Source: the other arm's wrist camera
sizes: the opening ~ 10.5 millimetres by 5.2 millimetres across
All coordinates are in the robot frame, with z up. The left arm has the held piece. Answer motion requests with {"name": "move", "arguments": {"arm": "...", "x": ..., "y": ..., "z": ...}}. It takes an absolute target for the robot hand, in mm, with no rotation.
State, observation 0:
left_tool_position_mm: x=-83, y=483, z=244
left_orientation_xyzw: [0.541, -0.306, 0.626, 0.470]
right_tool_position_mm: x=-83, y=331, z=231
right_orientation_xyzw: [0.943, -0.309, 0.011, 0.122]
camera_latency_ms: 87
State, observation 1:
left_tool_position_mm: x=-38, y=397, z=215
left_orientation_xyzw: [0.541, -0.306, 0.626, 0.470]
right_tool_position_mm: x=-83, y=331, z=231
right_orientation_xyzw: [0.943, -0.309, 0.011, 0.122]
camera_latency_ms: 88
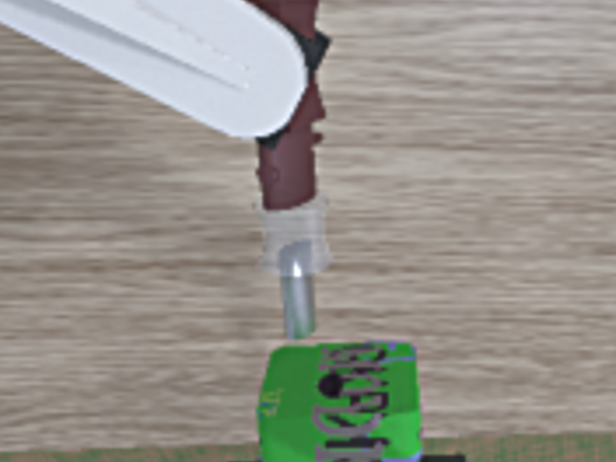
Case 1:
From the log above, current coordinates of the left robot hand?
x=-38, y=397, z=215

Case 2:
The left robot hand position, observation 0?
x=-83, y=483, z=244
